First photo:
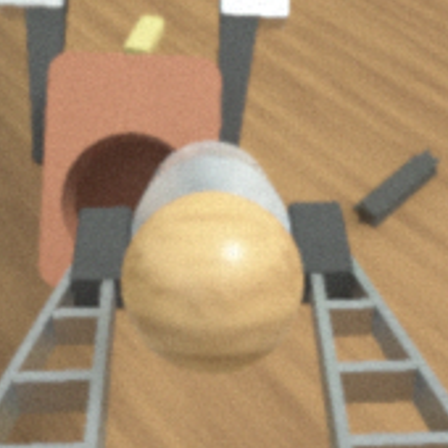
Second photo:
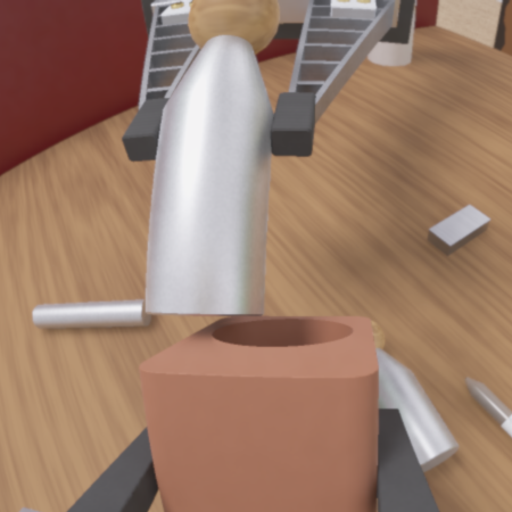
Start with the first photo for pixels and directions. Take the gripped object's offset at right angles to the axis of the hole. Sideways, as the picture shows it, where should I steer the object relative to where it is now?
Further left
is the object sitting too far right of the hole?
yes
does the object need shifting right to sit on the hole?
no
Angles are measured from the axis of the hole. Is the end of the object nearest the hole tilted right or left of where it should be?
right
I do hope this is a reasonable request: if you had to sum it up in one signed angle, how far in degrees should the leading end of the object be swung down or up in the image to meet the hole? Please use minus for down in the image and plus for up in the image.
-8.0°
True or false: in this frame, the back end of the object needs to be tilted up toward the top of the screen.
True
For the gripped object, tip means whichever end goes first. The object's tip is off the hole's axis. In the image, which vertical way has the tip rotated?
Up
